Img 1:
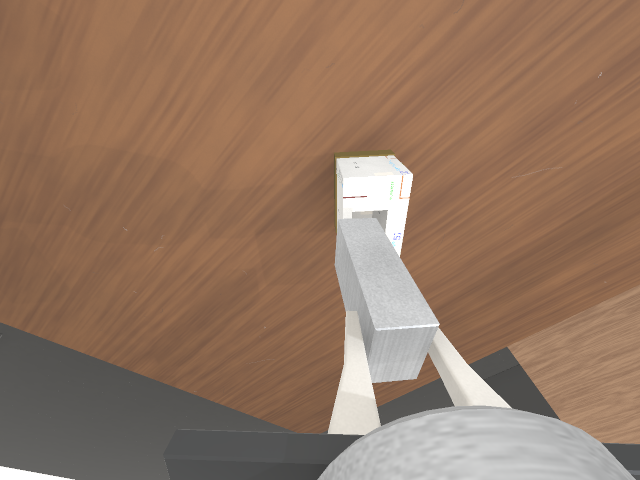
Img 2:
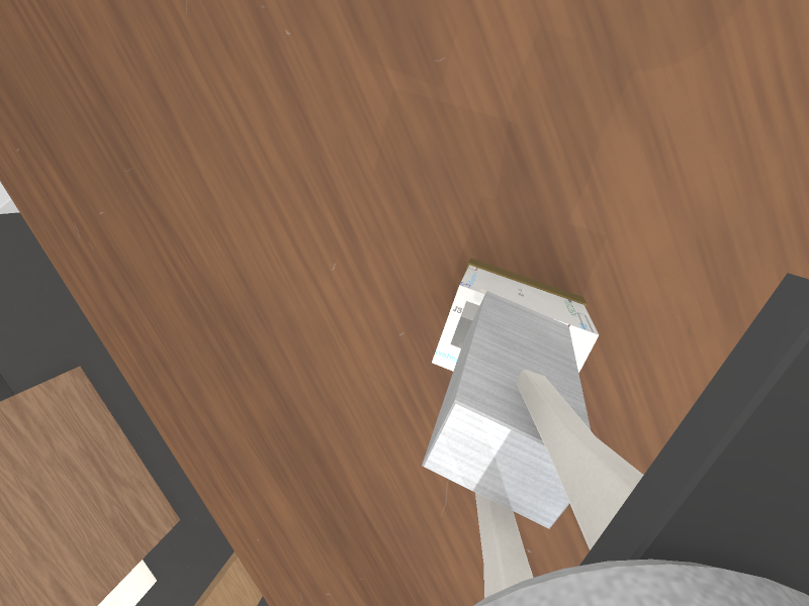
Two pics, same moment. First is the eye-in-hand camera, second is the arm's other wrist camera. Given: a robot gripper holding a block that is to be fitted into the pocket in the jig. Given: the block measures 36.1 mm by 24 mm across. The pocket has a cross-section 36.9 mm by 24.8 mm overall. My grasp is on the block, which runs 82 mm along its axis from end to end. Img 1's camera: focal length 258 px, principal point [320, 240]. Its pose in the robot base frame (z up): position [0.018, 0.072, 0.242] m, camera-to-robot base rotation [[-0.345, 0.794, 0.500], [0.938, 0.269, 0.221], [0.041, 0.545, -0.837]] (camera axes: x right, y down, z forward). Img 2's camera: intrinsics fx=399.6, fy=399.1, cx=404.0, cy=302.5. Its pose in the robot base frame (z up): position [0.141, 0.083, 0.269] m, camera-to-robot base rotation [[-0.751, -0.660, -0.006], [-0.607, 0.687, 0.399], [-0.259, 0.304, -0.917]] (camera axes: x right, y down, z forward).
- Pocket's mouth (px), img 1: [368, 233]
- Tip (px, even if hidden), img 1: [354, 242]
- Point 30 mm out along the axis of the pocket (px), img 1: [377, 258]
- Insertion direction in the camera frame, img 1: [-0.04, -0.55, 0.84]
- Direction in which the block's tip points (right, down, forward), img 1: [-0.10, -0.55, 0.83]
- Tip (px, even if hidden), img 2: [514, 330]
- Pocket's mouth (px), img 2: [493, 336]
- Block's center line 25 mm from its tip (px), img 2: [512, 358]
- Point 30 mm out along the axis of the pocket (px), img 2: [490, 363]
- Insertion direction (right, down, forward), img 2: [0.26, -0.30, 0.92]
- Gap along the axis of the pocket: 18.2 mm
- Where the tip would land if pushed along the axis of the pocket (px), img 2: [515, 316]
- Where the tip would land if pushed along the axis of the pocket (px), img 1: [350, 228]

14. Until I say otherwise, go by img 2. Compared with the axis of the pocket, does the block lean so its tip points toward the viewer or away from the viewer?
Toward

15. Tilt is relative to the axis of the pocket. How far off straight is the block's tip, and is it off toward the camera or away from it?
3°, toward the camera

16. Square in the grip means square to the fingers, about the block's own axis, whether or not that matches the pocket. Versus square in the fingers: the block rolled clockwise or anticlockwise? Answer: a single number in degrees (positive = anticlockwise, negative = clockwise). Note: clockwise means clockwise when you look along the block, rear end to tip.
-1

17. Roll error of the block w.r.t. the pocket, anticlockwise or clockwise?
Clockwise

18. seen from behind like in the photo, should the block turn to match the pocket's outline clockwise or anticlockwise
anticlockwise

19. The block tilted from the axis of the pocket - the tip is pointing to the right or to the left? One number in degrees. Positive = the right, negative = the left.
1

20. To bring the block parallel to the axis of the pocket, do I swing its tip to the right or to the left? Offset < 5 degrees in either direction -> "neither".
neither

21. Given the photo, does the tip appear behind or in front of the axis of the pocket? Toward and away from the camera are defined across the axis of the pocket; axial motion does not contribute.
In front
